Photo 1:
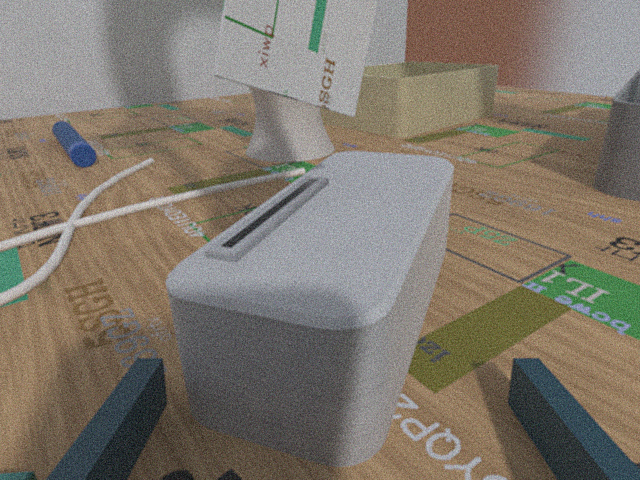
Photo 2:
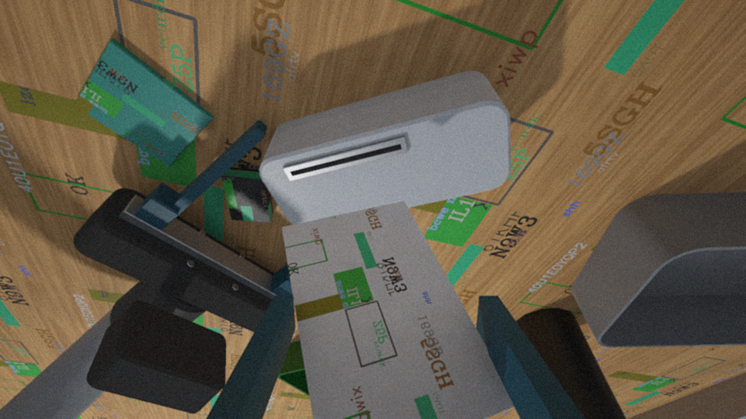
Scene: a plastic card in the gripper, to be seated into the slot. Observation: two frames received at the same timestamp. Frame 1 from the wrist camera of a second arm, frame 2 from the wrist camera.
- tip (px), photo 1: (297, 100)
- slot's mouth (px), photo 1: (278, 206)
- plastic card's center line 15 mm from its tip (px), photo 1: (307, 38)
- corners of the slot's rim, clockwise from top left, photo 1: (220, 246), (310, 178), (318, 179), (231, 248)
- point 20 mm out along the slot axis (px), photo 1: (273, 137)
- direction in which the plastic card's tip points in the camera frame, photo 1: [-0.18, 0.96, 0.20]
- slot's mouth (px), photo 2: (344, 160)
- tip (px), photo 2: (345, 213)
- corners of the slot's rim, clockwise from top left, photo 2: (289, 171), (400, 143), (401, 149), (292, 176)
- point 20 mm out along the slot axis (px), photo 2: (341, 186)
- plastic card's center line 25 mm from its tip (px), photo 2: (361, 258)
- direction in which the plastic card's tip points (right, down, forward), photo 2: [-0.30, -0.66, 0.68]
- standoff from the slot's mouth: 30 mm
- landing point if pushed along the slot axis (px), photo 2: (349, 173)
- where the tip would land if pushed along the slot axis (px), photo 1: (302, 209)

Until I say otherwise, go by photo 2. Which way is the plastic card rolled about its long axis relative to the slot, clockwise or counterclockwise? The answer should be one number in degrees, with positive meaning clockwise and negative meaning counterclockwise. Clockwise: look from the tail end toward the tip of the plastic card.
16

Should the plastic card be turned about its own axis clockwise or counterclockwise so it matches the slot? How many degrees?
counterclockwise, 16°

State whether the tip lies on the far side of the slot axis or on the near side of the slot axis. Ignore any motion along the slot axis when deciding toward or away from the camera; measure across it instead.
far side

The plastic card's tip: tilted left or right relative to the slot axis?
left

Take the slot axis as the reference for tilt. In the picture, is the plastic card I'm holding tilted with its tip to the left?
Yes

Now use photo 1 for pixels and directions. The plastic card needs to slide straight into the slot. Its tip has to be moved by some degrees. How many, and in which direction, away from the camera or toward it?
12 degrees, away from the camera.

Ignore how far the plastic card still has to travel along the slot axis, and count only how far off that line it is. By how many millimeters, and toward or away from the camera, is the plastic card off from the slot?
3 mm toward the camera.

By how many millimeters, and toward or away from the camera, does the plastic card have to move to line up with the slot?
3 mm away from the camera.
